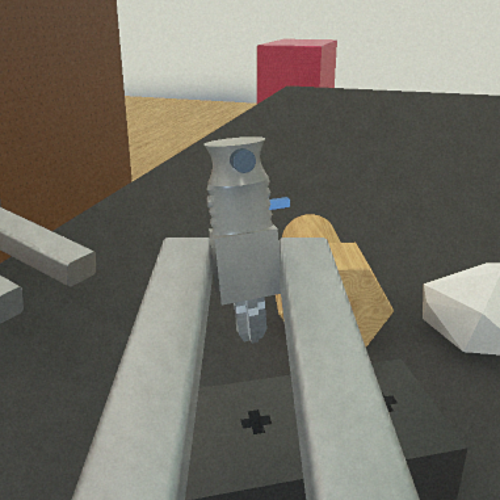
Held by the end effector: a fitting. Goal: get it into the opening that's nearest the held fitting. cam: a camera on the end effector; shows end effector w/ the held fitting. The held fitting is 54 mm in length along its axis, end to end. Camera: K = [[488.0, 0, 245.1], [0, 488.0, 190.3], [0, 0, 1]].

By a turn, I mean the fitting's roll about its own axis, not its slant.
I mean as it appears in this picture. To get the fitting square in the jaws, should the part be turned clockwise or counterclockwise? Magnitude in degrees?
Clockwise, 14 deg
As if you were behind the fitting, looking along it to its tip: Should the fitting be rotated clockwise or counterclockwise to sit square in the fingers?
Clockwise
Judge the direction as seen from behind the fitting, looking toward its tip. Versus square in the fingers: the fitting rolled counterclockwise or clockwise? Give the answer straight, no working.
Counterclockwise
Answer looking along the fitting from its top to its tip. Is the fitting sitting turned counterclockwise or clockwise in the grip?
Counterclockwise
